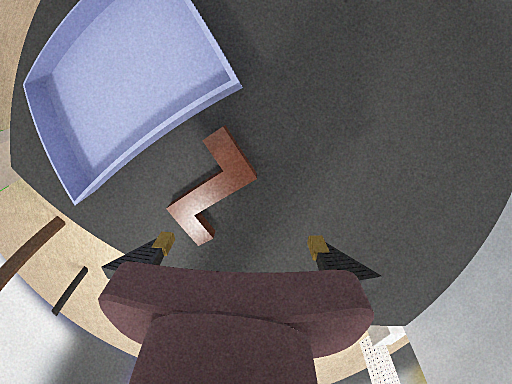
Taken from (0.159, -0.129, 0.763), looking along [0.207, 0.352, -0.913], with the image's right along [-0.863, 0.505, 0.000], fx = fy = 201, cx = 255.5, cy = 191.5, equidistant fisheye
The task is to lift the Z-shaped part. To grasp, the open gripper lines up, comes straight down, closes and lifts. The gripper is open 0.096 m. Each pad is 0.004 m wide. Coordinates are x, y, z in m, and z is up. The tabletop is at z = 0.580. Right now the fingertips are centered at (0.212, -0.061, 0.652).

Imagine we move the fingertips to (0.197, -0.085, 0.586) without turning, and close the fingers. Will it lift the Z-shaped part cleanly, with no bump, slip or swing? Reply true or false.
true

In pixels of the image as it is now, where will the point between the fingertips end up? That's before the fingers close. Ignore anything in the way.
(244, 171)

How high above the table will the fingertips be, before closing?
0.006 m
